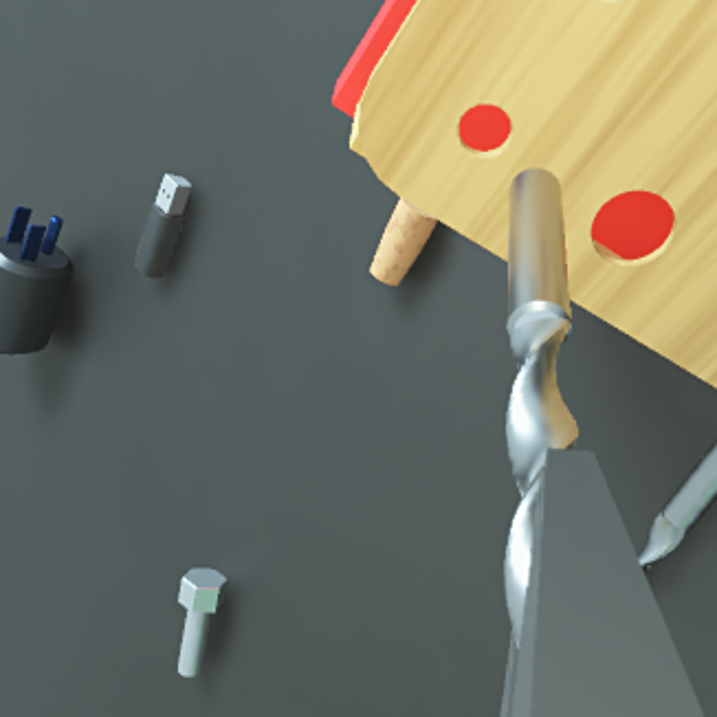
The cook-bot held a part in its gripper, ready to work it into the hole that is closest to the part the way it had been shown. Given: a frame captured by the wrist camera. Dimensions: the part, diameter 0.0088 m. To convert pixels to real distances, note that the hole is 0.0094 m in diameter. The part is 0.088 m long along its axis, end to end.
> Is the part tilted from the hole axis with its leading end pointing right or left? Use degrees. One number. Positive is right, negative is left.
4
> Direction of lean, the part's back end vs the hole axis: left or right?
left
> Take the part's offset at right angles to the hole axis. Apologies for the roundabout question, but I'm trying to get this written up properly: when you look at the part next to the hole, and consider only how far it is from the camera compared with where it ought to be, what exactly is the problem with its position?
It's too far from the camera
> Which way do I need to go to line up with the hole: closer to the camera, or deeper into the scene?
Closer to the camera.
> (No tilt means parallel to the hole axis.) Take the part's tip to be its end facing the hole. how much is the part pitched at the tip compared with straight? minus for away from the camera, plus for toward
+2°
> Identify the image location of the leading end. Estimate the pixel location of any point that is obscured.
(535, 189)
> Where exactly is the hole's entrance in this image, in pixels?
(485, 131)
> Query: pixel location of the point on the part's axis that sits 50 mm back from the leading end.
(540, 380)
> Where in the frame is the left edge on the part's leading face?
(514, 191)
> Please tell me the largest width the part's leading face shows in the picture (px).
42 px
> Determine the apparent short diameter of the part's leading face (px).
37 px
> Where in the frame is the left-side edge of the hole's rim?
(458, 135)
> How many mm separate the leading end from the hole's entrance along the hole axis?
11.3 mm
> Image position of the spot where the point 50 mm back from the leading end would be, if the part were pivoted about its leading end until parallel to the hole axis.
(565, 369)
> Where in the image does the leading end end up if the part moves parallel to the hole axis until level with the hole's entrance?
(530, 160)
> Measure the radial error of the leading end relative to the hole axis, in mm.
9.7 mm
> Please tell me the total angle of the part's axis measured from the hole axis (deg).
4°
